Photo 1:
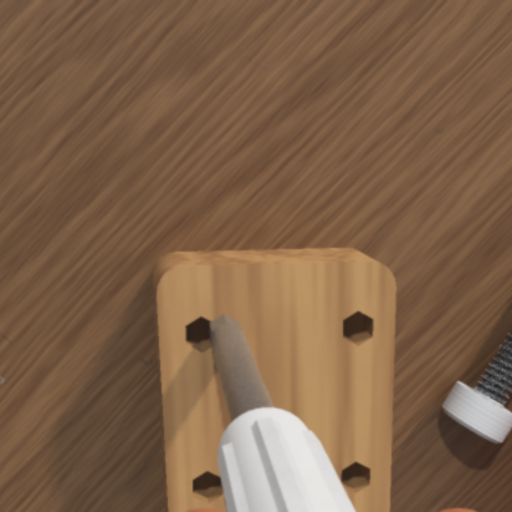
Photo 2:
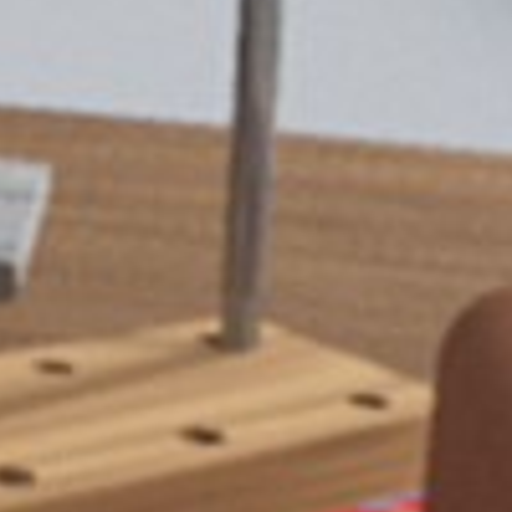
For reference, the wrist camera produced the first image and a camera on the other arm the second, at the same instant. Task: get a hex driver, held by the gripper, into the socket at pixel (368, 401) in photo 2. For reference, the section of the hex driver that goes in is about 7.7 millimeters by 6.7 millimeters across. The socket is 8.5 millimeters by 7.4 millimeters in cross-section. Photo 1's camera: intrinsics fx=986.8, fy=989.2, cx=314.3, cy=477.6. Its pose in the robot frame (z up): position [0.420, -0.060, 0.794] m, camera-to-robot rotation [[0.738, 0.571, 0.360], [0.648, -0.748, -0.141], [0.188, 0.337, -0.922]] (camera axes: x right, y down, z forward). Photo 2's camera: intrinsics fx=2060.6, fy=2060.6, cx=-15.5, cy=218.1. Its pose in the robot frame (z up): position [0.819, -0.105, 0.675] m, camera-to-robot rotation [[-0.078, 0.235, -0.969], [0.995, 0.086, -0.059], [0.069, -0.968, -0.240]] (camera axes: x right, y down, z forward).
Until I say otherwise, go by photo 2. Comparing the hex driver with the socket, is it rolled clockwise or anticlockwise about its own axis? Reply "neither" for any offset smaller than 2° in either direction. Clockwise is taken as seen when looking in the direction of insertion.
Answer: neither
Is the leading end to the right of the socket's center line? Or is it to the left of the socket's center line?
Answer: left
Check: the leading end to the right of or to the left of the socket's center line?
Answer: left
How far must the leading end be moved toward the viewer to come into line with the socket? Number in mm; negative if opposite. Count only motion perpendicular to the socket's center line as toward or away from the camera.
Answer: +22.3
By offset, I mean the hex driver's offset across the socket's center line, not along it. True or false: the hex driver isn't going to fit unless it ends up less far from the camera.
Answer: True
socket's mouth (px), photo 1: (358, 328)
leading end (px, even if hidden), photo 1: (224, 330)
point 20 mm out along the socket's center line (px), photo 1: (379, 346)
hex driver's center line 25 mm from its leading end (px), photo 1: (233, 357)
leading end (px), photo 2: (239, 345)
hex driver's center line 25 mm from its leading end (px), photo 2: (248, 207)
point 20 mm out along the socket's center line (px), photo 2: (382, 285)
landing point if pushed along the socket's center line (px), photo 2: (239, 346)
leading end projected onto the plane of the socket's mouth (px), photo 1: (223, 329)
